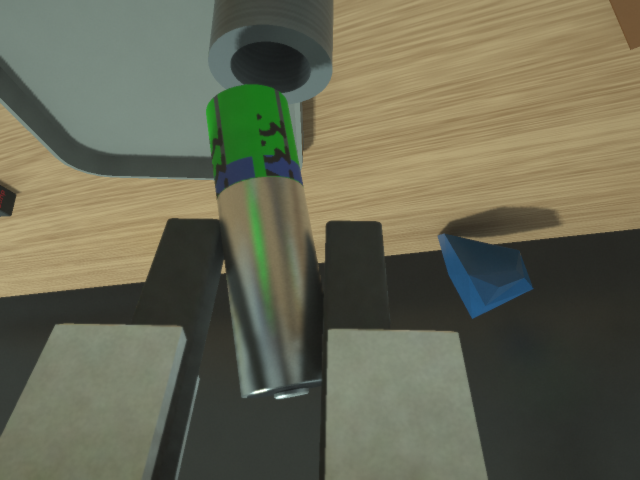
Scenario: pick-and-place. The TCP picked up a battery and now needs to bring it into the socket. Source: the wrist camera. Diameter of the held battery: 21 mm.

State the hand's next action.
Swing the battery's back end 11° to the left and 2° further from the camera, pivoting on its leading end. Shift the battery 5 mm to the right and 2 mm further from the camera. Then guide it straight in.
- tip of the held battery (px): [247, 109]
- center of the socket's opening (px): [270, 69]
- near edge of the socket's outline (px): [273, 42]
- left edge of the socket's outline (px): [230, 64]
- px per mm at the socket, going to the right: 3.7
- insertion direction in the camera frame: [0.02, -0.95, 0.32]
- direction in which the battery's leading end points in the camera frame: [-0.18, -0.93, 0.33]
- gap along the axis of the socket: 15 mm
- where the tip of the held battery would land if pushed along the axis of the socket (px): [251, 62]
